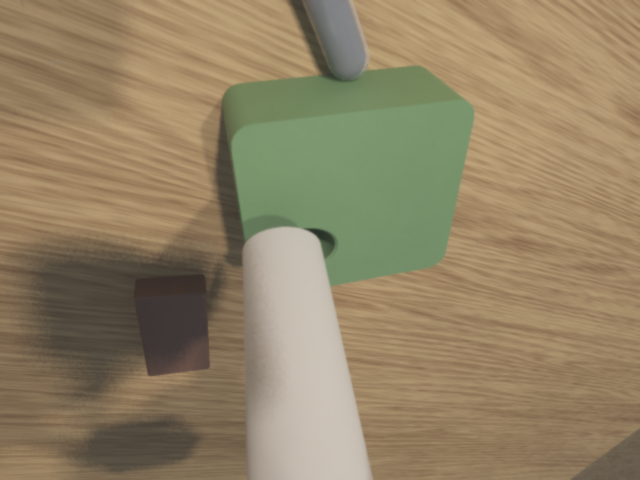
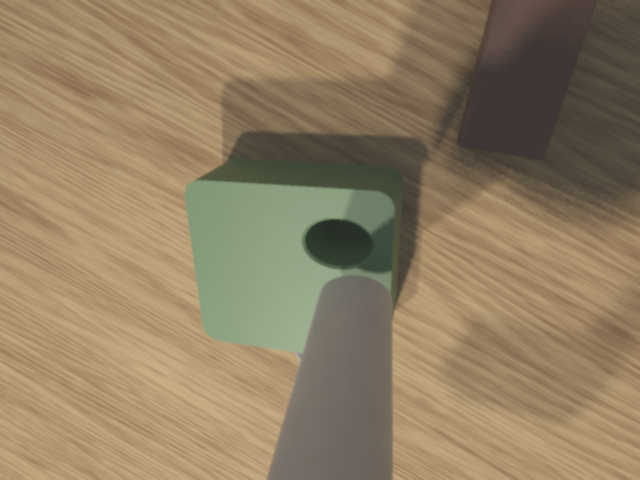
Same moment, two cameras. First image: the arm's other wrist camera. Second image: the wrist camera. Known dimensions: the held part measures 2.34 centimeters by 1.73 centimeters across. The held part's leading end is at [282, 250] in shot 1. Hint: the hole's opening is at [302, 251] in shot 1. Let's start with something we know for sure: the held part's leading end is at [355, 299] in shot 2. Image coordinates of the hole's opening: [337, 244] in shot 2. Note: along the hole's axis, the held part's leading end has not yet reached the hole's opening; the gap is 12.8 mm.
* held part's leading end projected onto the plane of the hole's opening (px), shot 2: [361, 280]
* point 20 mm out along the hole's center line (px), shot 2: [323, 270]
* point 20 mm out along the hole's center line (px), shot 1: [316, 291]
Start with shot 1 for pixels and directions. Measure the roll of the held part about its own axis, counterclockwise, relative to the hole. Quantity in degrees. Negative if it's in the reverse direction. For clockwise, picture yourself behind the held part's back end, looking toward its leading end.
-1
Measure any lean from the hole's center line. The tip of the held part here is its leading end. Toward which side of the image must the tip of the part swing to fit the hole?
Left
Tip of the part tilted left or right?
Right
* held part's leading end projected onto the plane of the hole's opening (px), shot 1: [274, 224]
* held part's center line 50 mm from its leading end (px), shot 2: [339, 414]
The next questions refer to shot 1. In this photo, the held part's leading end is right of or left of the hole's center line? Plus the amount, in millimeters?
left, 6.0 mm
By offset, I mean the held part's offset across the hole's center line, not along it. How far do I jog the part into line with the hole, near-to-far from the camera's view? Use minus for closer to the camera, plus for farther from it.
+14.2 mm
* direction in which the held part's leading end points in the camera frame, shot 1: [-0.14, -0.63, 0.76]
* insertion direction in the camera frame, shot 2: [0.24, -0.40, 0.89]
